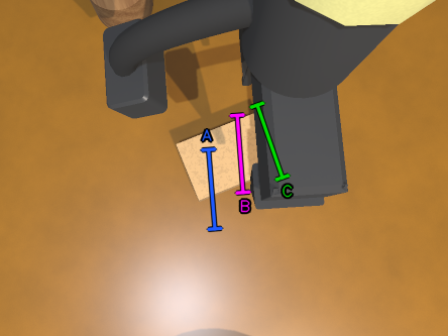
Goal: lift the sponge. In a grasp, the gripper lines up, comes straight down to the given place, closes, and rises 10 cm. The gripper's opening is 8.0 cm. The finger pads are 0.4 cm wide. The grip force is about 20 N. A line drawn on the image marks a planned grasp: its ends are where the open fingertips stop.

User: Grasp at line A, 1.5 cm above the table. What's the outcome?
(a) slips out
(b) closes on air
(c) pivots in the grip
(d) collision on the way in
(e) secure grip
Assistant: d
